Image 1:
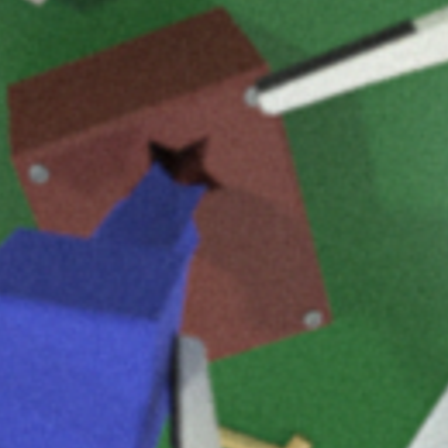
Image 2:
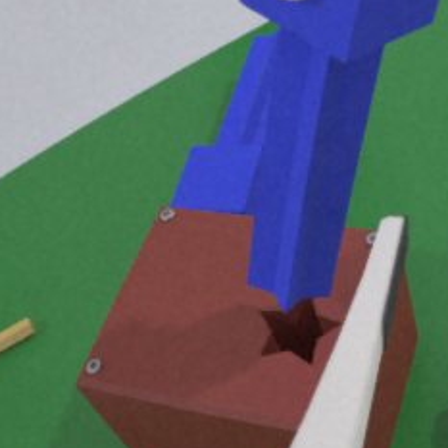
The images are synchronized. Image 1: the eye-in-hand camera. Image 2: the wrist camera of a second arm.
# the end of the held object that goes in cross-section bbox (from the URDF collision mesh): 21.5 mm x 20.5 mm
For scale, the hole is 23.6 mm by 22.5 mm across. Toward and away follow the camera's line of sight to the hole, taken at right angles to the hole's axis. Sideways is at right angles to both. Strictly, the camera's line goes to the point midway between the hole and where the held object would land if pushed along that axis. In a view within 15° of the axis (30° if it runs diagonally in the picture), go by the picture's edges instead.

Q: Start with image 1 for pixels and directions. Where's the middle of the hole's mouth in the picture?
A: [176, 176]

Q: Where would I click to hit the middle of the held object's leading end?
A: [164, 207]

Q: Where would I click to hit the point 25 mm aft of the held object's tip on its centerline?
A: [147, 236]

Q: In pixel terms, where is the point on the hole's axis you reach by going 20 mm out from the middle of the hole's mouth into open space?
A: [190, 210]

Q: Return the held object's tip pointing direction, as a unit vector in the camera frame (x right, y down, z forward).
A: [0.27, -0.34, 0.90]

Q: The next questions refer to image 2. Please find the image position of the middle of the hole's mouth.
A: [296, 327]

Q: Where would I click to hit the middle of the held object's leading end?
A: [289, 281]

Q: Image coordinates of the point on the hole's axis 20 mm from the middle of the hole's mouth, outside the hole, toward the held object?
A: [278, 283]

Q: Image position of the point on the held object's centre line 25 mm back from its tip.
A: [301, 207]

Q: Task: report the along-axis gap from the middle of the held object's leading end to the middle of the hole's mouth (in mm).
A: 13

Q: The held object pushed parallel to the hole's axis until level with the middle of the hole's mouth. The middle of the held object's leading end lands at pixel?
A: [300, 311]

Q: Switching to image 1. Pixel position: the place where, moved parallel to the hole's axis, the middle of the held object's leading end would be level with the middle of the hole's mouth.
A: [156, 185]

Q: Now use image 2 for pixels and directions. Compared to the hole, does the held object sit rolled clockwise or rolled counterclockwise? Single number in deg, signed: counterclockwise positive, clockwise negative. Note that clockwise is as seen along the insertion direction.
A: -23

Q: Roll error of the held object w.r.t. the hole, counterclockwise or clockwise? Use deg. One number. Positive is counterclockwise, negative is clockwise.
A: -23

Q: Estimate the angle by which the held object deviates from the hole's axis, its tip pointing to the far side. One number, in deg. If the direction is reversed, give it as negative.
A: -2

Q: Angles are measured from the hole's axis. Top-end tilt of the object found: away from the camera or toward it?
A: The top end is tilted 2° away from the camera.

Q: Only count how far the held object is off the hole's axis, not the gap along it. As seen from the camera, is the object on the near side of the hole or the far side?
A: far

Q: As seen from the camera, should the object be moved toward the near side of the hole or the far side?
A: near

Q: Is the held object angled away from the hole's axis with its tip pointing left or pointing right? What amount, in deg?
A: 21° left

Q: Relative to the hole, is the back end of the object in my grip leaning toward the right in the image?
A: Yes

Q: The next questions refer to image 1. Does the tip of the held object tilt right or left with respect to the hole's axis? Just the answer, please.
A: Right

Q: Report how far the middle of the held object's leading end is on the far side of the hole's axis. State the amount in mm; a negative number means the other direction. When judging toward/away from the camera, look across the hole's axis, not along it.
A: 0
